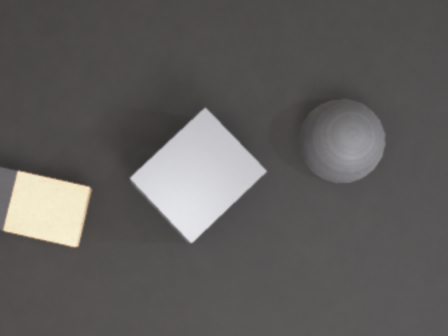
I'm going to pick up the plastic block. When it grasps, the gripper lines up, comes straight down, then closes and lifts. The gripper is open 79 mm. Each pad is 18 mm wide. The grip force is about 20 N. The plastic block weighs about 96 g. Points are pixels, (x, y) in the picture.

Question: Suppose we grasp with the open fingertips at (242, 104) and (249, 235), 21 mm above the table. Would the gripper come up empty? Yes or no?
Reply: Yes
